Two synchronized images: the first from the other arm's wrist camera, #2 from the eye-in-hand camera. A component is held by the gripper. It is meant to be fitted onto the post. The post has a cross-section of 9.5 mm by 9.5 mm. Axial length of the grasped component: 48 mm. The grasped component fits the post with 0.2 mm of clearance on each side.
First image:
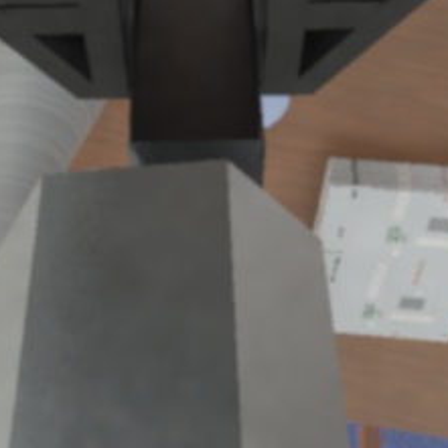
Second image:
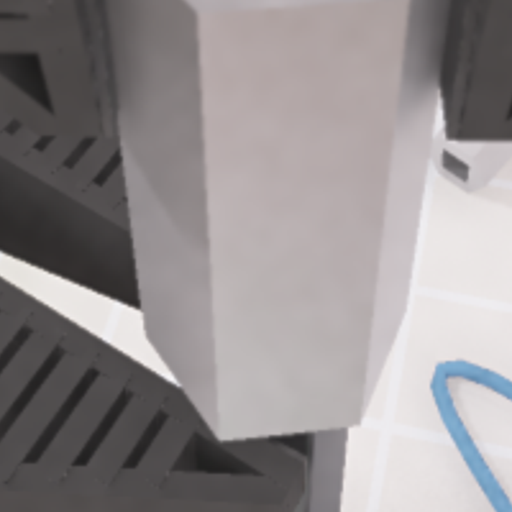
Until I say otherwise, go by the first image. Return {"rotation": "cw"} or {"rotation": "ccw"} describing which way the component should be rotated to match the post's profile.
{"rotation": "cw"}
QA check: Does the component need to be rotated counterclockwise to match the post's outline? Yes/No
No
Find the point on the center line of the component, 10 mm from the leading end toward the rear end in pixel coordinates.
(152, 399)
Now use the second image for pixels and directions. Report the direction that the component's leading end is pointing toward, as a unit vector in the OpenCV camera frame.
[-0.02, 0.75, 0.66]
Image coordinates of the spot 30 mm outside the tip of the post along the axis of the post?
(298, 102)
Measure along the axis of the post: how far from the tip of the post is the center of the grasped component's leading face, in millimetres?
4.1 mm
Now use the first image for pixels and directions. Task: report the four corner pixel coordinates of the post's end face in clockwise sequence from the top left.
(138, 161), (255, 159), (251, 223), (143, 225)
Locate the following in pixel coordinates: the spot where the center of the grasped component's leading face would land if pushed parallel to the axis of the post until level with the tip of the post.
(156, 194)
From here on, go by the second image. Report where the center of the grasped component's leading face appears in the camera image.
(277, 325)
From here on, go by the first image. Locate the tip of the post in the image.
(197, 193)
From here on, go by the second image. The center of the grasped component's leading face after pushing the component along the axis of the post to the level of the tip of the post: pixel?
(276, 350)
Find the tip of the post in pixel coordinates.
(292, 324)
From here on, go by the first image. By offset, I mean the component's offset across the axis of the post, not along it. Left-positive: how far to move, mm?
-2.9 mm
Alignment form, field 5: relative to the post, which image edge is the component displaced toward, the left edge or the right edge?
Left edge
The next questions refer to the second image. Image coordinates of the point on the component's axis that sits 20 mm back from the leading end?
(279, 180)
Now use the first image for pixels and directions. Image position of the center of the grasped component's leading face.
(155, 247)
